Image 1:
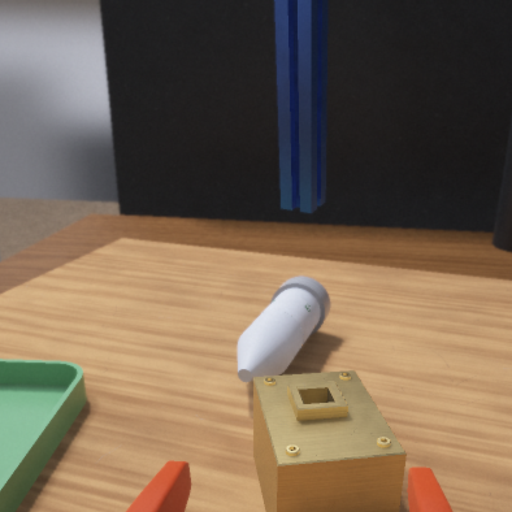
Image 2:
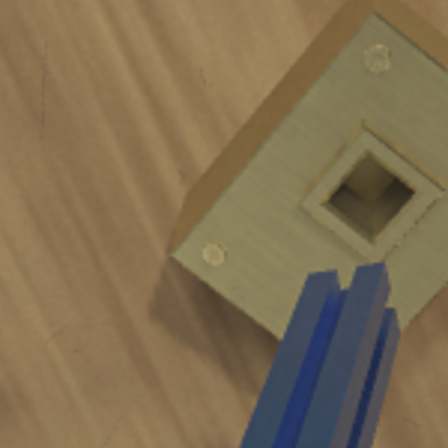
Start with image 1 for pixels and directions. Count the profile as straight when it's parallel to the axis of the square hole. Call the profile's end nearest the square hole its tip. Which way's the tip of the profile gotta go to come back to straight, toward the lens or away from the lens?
Toward

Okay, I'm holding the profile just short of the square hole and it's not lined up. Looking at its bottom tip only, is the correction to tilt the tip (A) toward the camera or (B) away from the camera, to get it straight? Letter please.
A

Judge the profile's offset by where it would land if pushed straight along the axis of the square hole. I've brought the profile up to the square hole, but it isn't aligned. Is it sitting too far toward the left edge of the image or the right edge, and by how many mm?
The left edge, 7.0 mm

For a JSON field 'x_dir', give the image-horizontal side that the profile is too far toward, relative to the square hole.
left

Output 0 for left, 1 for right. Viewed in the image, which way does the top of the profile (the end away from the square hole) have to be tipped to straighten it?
1
